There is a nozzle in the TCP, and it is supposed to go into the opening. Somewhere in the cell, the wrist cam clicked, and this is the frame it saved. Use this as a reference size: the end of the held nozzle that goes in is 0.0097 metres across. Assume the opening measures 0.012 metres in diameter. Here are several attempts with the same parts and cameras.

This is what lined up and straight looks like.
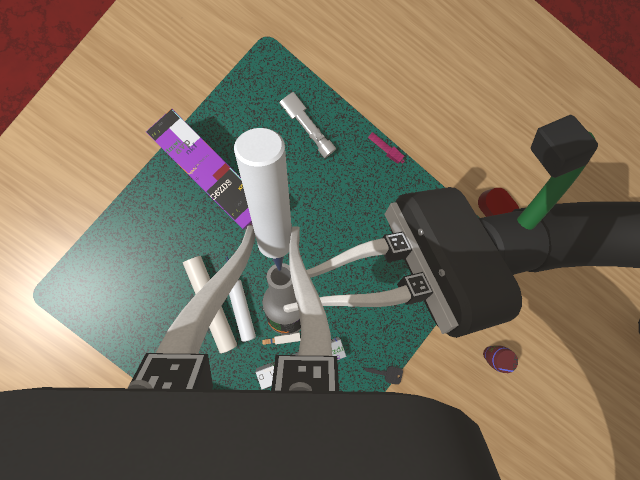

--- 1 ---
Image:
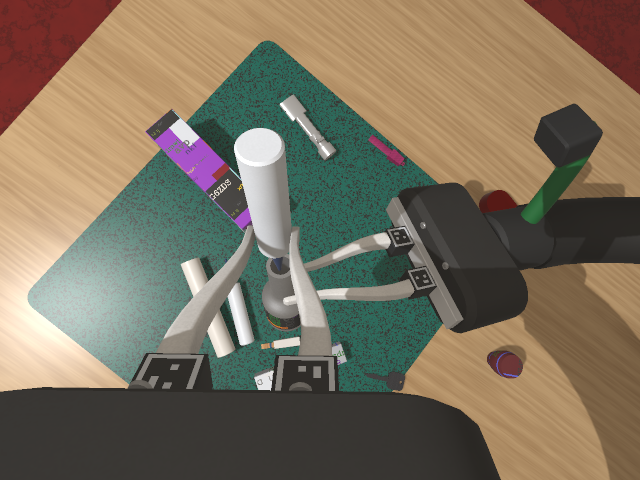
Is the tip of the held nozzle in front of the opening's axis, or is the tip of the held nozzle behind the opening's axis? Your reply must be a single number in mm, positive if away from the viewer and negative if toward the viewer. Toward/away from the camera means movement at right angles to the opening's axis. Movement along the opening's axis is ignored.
-3

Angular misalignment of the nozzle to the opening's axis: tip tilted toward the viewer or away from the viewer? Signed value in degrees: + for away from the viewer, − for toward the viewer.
2

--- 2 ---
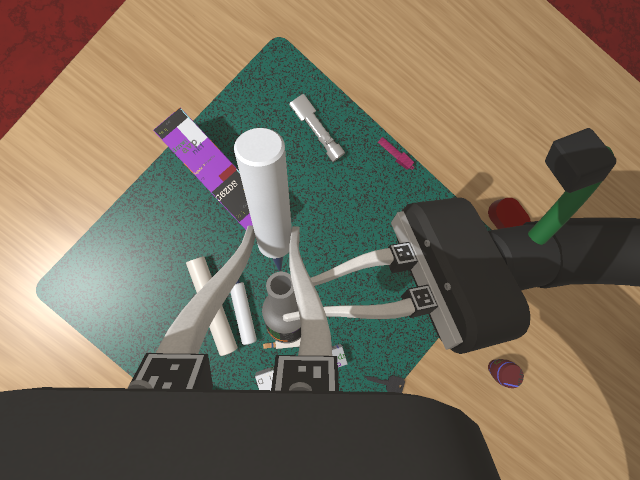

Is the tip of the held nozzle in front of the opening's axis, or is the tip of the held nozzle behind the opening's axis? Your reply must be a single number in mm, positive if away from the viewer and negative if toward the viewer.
7

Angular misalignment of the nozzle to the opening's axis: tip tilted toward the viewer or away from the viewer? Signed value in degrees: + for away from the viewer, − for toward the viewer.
0

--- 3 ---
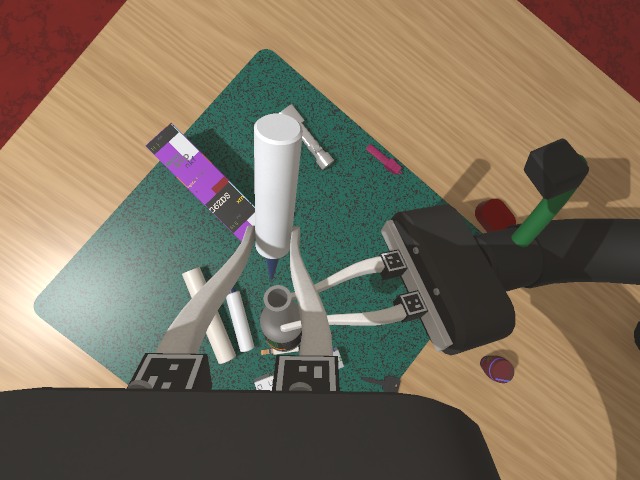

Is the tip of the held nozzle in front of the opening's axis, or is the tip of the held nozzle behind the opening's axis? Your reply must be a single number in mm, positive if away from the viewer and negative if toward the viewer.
4

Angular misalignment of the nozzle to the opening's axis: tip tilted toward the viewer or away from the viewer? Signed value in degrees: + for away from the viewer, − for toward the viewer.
-7
